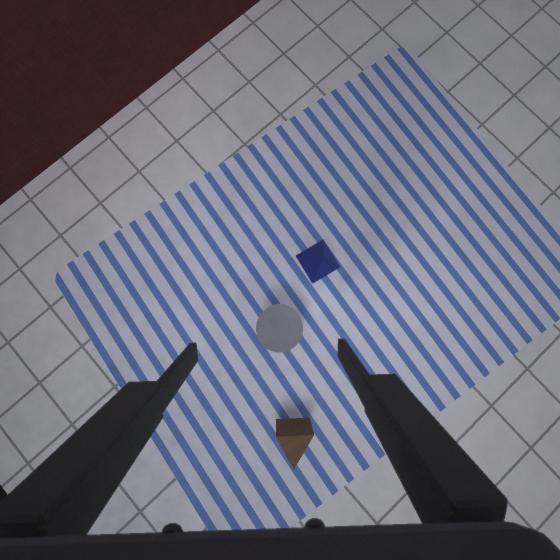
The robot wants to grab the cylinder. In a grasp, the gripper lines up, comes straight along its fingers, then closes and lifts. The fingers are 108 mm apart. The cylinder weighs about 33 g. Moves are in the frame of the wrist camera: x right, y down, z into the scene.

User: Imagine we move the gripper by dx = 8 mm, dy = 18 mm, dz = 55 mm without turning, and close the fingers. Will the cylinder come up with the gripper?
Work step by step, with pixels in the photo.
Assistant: Open fingertips: (225, 350) and (330, 347)
Their height above the table: 4 mm
Way in: clear.
The fingers overlap it by 18 mm from their tips.
They meet a corner or a slope.
That's too steep for friction to hold.
Answer: No

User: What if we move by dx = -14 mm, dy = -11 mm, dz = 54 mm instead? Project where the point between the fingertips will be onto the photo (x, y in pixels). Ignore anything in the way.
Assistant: (257, 321)

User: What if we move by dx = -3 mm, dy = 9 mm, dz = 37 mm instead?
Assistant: (266, 346)

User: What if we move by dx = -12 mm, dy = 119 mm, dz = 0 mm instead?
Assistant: (252, 504)

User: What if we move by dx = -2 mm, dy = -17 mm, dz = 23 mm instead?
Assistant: (267, 321)
